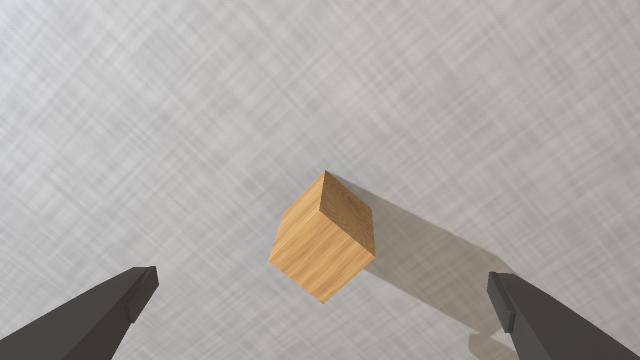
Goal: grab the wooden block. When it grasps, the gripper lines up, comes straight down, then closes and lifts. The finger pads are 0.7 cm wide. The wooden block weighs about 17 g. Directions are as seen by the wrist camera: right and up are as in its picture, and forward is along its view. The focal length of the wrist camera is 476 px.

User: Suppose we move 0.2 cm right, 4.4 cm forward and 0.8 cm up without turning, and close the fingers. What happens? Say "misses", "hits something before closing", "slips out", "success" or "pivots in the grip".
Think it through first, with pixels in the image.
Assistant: Open fingertips: [200, 233] and [452, 236]
Their height above the table: 2.0 cm
Way in: clear.
The fingers overlap it by 1.9 cm from their tips.
Width at the pads: 3.7 cm
Once gripped, the pads press on it head-on.
Weight: about 17 g
Center of mass: [324, 232], 0.1 cm horizontally from the middle of where it's gripped
The pads can hold that.
Answer: success

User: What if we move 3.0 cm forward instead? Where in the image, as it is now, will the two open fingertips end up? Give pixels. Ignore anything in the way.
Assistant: [185, 258] and [458, 263]

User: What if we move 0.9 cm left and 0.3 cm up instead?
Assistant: [127, 265] and [455, 271]

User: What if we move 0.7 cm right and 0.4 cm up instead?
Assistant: [182, 261] and [512, 266]
